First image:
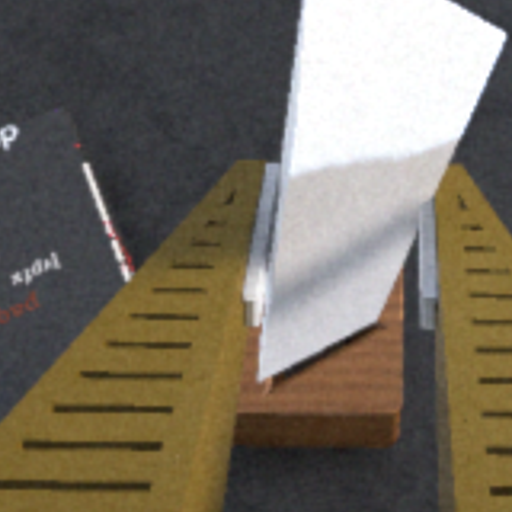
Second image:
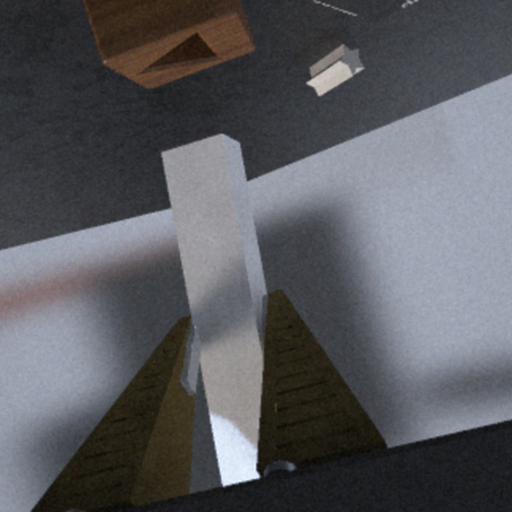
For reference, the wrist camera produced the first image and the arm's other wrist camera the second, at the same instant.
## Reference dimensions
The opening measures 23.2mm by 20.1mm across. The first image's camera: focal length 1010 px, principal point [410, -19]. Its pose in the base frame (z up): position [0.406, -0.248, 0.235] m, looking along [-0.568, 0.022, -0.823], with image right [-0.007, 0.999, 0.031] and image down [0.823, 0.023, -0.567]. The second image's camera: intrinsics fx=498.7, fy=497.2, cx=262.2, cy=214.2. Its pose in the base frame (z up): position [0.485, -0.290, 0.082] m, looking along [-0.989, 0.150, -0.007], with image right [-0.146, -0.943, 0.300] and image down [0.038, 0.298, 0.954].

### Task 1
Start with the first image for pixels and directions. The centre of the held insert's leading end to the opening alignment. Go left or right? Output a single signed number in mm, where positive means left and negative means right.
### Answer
-1.1
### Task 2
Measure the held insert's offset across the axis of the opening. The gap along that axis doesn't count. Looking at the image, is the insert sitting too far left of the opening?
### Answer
Yes
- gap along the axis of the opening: 26.0 mm
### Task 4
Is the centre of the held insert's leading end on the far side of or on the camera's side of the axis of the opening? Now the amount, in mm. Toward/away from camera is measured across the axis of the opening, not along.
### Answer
camera's side, 5.5 mm
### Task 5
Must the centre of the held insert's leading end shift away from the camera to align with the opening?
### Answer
yes
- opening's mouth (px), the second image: [186, 56]
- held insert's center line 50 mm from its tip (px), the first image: [329, 202]
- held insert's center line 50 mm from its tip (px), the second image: [241, 326]
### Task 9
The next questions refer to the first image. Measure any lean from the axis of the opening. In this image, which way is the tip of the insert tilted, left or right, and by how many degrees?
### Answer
Left, 7 degrees
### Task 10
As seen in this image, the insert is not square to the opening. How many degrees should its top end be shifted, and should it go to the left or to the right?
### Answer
7 degrees, to the left
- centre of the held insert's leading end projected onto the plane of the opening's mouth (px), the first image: [309, 355]
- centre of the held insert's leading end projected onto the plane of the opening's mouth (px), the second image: [178, 50]
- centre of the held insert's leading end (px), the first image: [301, 315]
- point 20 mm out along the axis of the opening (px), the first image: [303, 293]
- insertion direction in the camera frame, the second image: [-0.30, -0.95, 0.01]
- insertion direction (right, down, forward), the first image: [-0.03, 0.57, 0.82]
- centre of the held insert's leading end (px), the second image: [207, 143]
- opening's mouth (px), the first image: [309, 325]
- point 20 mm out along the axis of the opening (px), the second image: [207, 124]
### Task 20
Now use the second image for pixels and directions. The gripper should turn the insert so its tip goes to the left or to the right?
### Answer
So the tip goes to the left.
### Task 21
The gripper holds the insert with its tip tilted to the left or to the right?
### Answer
The tip is tilted to the right.
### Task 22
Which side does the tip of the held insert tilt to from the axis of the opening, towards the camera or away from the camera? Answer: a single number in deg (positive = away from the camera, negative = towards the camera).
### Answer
-2
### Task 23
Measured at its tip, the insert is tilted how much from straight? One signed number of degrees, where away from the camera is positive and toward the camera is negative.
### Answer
-2°
